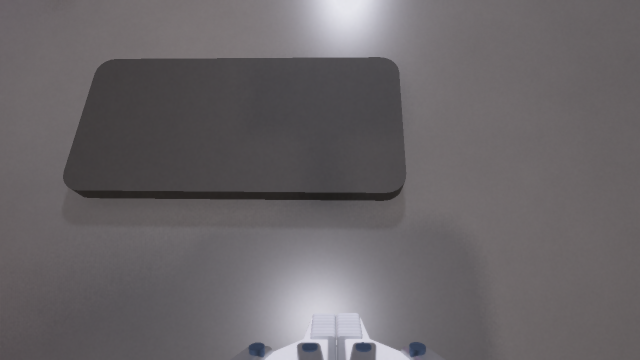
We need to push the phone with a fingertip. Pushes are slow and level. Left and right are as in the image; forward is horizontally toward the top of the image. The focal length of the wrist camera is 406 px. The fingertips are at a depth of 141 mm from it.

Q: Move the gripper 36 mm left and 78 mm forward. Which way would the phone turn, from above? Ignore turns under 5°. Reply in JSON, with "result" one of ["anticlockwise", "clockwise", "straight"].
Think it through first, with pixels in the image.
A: The push goes from [336, 337] to [249, 142].
In the image, it goes mostly up.
The center of mass is at [240, 124].
The push's line passes through the center of mass.
Pushing up, through the center of mass, slides it with almost no turn.
Answer: {"result": "straight"}

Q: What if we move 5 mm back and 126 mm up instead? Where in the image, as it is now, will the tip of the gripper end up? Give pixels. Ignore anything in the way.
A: [335, 296]
